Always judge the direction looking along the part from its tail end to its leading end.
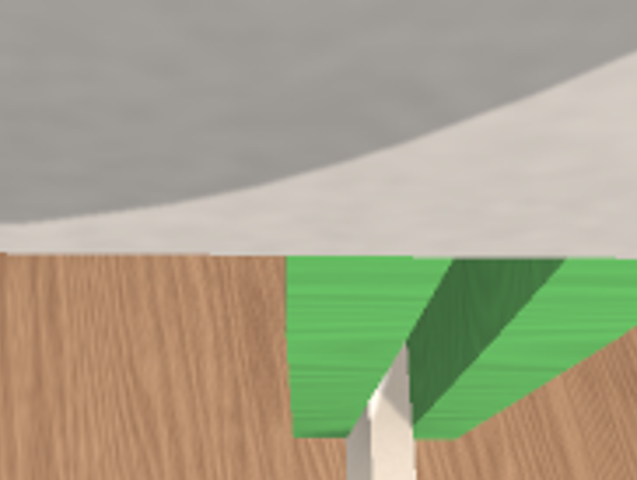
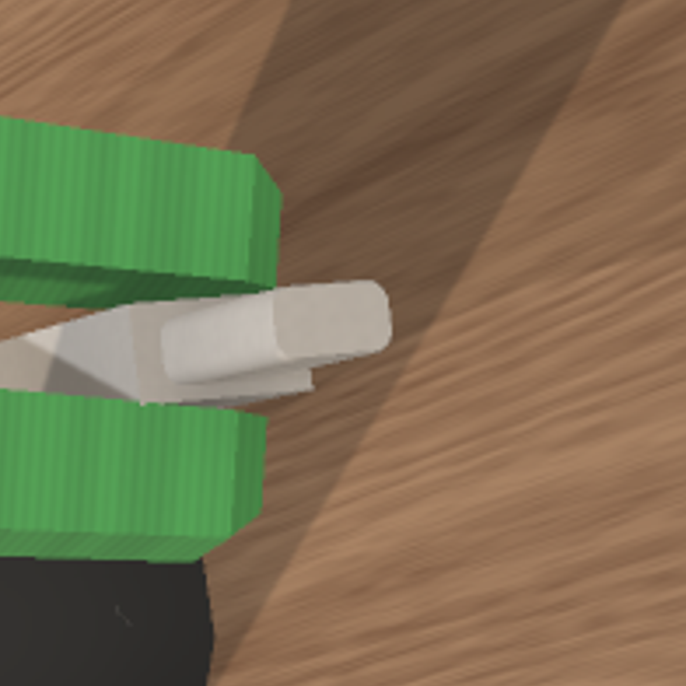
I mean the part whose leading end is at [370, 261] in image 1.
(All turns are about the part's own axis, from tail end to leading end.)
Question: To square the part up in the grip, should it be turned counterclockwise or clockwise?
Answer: counterclockwise
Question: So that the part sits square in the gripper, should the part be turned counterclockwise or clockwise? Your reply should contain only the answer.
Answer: counterclockwise
